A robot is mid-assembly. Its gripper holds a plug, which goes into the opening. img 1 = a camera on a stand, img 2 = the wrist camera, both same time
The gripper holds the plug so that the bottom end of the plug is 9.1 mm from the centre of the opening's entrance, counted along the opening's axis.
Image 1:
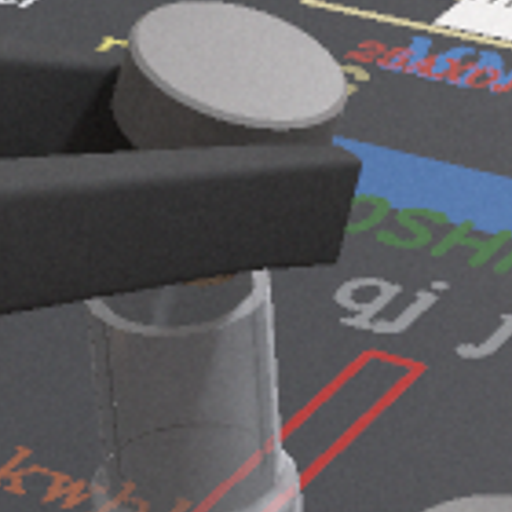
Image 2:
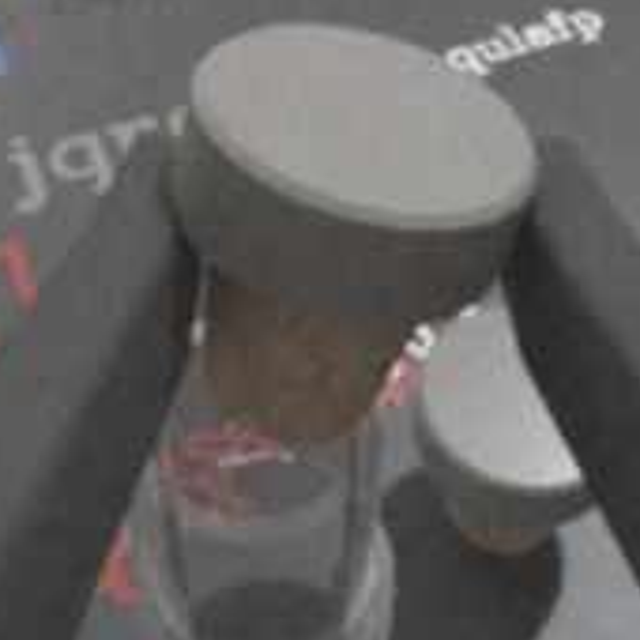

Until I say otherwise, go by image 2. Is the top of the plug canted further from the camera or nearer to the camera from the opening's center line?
Further
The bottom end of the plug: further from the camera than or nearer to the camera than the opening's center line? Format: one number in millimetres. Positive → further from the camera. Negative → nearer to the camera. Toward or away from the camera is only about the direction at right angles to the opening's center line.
-0.8
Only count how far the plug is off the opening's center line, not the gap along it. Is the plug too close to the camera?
Yes.
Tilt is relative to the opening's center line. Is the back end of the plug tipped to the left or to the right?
right
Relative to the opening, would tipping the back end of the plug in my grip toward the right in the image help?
No
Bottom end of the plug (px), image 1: x=182, y=249
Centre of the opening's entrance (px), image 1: x=176, y=285
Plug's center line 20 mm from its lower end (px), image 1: x=212, y=150
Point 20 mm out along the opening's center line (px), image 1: x=167, y=182
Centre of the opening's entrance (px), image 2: x=255, y=416
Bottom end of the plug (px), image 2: x=286, y=378
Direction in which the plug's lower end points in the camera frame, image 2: [-0.23, 0.84, 0.48]
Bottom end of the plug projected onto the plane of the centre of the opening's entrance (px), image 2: x=287, y=420
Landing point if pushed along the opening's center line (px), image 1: x=186, y=296
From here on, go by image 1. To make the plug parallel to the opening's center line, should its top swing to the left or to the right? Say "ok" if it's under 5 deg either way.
Left
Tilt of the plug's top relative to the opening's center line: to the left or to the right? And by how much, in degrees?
18 deg right
